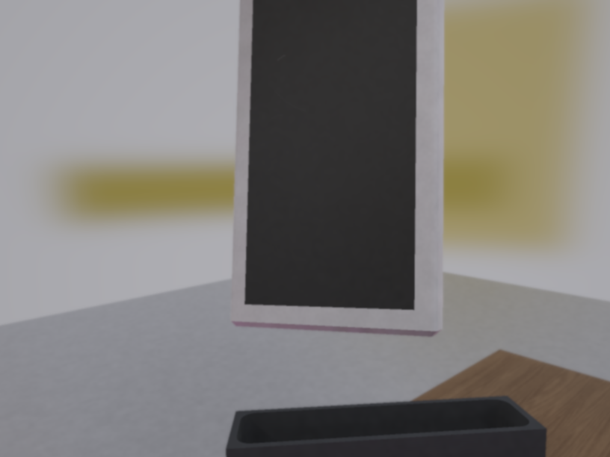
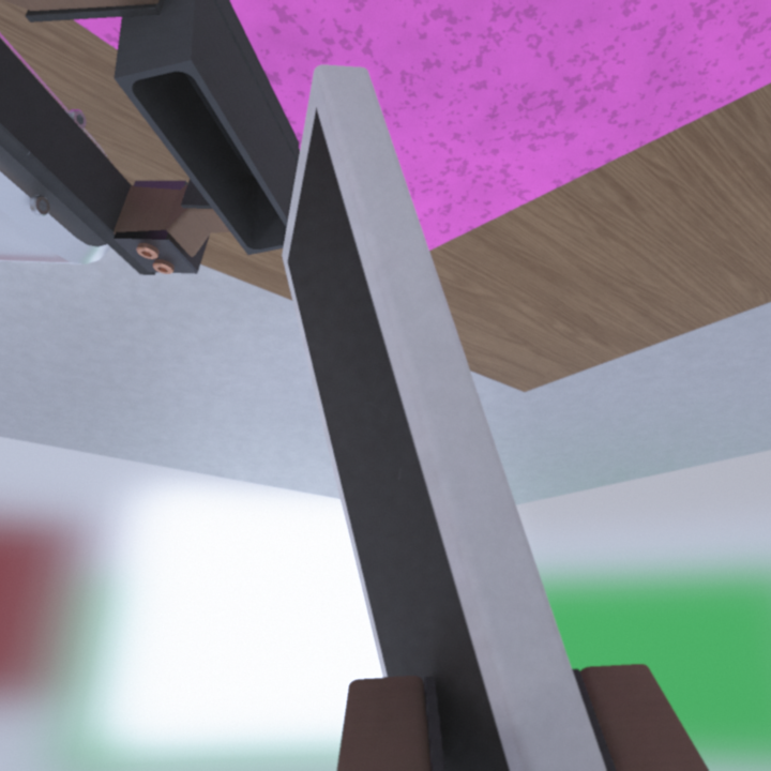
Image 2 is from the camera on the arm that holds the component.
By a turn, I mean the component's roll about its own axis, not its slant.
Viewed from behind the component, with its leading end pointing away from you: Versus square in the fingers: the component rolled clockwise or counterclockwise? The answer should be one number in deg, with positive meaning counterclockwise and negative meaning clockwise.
-14
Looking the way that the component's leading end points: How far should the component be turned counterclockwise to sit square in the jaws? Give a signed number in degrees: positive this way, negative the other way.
14
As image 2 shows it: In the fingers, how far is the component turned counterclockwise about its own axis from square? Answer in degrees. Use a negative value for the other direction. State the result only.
-14
